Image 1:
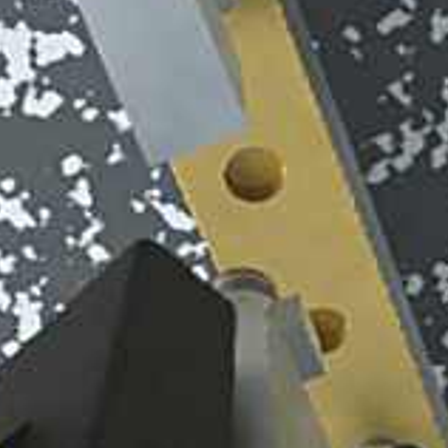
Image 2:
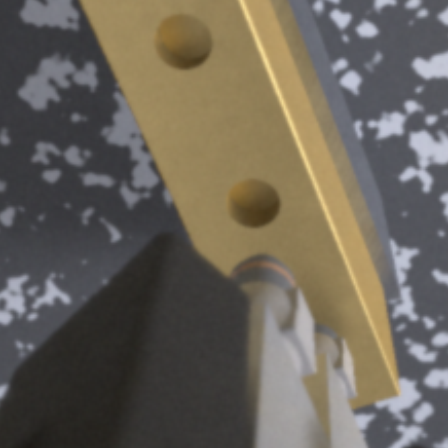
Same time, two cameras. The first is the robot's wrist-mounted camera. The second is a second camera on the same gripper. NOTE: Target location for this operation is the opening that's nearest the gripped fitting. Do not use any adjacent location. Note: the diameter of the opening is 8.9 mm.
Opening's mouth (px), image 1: (254, 175)
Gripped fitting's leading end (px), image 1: (241, 289)
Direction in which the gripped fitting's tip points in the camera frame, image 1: [-0.05, -0.23, 0.97]
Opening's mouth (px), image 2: (253, 203)
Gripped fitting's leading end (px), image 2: (262, 274)
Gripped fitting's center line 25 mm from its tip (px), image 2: (250, 422)
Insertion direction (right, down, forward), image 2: [0.03, -0.31, 0.95]
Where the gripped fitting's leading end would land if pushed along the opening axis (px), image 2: (270, 180)
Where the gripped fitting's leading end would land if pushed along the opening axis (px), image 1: (236, 202)

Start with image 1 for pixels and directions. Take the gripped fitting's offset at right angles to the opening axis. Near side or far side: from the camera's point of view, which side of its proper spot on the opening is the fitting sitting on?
Far side

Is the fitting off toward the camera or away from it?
away

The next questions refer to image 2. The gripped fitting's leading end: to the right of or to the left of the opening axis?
Right

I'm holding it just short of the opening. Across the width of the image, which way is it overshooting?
To the right.
